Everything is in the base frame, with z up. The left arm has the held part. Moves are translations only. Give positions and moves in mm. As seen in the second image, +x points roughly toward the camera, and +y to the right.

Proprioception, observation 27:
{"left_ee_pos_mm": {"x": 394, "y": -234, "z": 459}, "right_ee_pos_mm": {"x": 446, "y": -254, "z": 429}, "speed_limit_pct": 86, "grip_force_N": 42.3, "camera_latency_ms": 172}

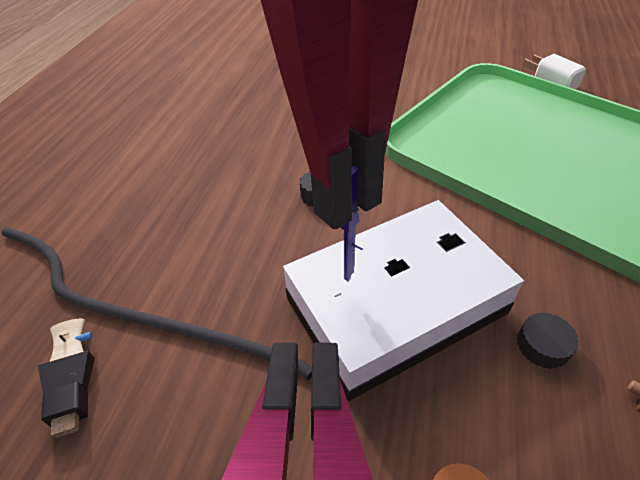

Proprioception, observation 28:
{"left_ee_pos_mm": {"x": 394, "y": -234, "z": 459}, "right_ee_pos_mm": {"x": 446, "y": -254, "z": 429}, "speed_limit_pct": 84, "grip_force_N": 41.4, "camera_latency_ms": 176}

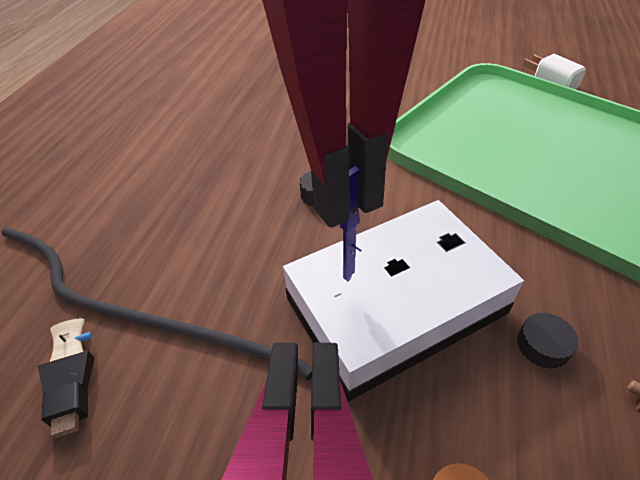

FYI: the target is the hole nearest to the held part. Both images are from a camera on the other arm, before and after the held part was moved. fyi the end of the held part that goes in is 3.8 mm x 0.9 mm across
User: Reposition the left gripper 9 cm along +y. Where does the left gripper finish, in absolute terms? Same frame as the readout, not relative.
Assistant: {"x": 394, "y": -144, "z": 459}
